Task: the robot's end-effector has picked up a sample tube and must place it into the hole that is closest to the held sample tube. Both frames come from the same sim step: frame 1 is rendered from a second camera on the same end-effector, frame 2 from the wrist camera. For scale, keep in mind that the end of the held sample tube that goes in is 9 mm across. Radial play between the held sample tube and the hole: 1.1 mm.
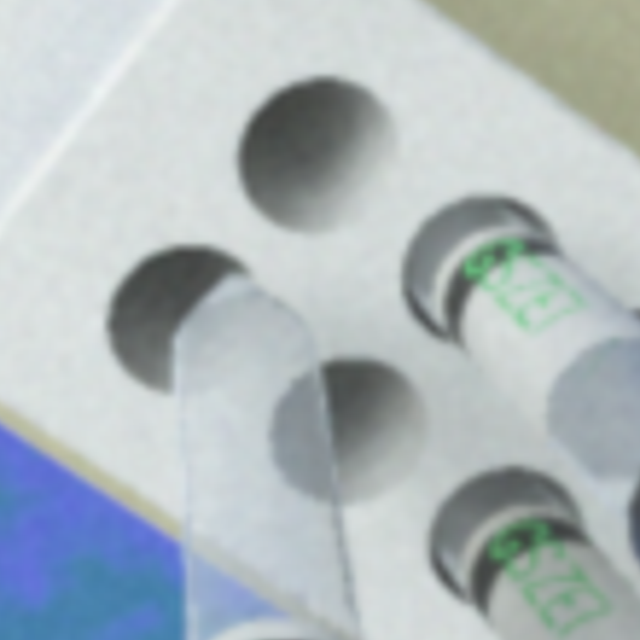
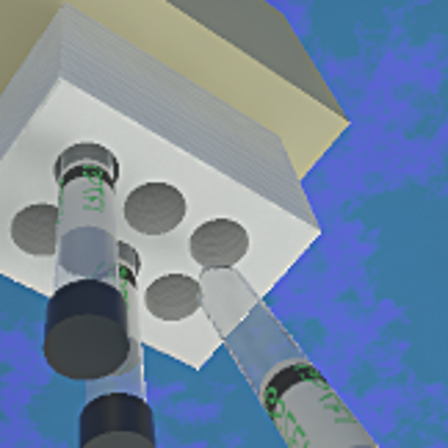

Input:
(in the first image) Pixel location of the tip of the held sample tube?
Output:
x=237, y=289
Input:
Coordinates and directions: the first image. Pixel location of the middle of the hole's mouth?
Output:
x=187, y=320
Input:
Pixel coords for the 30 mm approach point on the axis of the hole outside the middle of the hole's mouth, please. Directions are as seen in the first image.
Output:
x=305, y=513
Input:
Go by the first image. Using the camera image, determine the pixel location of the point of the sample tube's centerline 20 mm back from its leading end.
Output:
x=256, y=465
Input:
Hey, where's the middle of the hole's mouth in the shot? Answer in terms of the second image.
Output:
x=218, y=244
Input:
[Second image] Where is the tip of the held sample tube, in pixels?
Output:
x=206, y=270
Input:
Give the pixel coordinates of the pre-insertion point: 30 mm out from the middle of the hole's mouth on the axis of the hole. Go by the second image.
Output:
x=246, y=357
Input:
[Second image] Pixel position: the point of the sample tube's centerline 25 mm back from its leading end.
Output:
x=254, y=336
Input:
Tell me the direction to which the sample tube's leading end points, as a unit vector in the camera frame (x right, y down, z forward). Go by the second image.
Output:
[-0.27, -0.25, 0.93]
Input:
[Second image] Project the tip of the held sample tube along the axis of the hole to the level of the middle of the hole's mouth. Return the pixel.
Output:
x=204, y=260
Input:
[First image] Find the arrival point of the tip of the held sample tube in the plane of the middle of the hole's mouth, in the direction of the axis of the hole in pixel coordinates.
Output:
x=226, y=273
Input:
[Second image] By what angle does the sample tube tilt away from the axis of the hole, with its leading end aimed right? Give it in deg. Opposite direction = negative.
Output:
-12
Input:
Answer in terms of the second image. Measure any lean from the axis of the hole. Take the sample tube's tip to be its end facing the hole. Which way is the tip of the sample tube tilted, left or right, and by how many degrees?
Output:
Left, 12 degrees
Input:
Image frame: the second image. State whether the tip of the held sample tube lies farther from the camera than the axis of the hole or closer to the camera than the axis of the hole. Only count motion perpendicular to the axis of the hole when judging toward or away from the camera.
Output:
Farther
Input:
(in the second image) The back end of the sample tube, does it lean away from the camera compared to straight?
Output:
No
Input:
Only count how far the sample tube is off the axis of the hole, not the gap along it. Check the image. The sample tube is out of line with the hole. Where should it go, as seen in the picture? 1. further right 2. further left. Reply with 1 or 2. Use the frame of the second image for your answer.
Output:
1
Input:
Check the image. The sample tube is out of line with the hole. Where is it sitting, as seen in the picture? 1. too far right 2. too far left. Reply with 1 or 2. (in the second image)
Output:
2
